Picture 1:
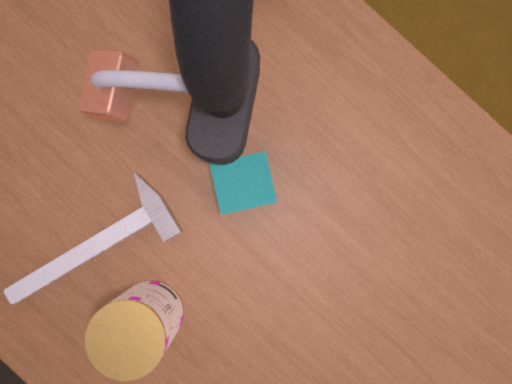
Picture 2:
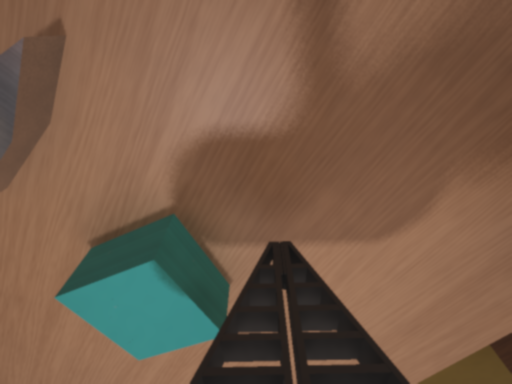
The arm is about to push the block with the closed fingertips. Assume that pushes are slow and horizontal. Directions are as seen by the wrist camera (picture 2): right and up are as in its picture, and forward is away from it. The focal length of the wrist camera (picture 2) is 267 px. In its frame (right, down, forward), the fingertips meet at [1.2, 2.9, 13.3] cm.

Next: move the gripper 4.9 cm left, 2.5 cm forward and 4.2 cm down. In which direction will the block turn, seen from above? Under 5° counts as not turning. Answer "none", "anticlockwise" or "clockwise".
clockwise

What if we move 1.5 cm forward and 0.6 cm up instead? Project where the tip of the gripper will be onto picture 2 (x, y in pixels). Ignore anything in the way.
[277, 233]

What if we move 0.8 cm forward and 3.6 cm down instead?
[278, 315]

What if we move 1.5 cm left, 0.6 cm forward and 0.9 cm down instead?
[249, 263]

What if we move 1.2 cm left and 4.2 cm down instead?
[254, 332]

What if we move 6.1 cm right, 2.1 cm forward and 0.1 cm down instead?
[382, 243]
